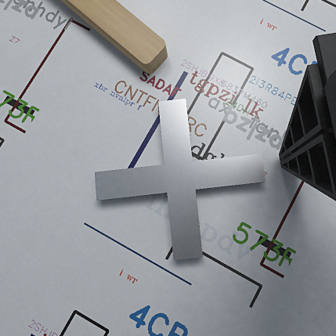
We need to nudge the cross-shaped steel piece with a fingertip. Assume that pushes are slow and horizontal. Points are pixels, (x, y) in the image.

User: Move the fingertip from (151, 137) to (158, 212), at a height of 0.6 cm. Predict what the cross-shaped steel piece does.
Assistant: It slides, and turns counterclockwise by about 30° (seen from above).
